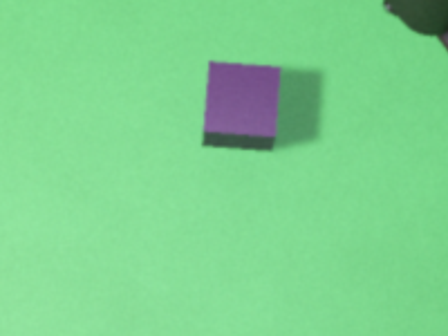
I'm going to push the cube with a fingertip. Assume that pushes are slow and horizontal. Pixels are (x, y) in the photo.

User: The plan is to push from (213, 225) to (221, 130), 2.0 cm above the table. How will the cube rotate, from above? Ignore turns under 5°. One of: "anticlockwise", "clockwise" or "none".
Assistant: clockwise
